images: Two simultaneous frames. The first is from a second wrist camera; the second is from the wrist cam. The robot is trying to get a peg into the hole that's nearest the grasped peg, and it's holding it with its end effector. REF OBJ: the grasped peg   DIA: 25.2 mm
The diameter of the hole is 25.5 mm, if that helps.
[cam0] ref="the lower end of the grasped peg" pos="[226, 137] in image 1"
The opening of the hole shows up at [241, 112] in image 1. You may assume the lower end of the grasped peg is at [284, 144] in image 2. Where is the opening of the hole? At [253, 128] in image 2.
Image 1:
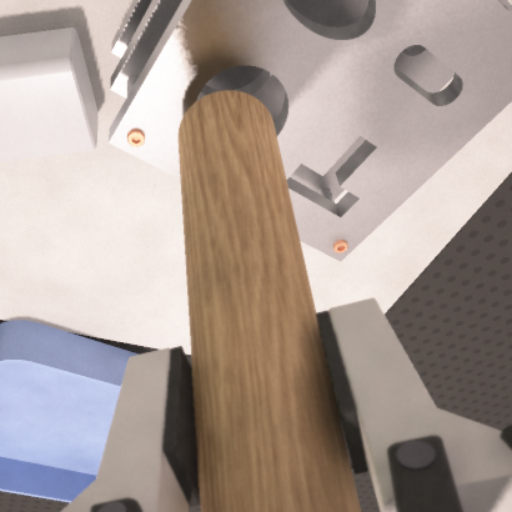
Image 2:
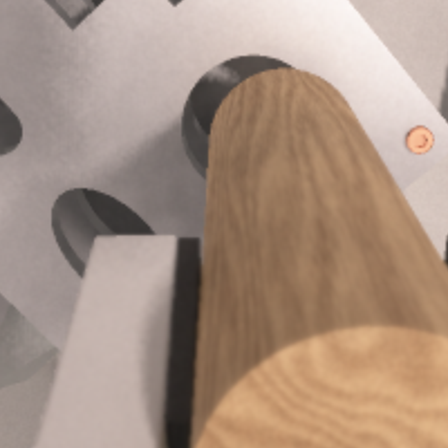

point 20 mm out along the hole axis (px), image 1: [250, 156]
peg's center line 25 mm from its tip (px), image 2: [293, 180]
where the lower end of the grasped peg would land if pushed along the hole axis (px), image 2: [282, 131]
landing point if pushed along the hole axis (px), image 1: [222, 116]

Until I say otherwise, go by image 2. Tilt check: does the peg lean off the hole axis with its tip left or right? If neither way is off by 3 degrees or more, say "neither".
neither

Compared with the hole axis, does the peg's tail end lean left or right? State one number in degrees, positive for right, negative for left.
+1

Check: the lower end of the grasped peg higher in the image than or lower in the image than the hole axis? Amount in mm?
0.6 mm lower

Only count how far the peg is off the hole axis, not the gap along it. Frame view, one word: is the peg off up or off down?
down

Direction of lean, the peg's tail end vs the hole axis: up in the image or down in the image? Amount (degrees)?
1 degree up
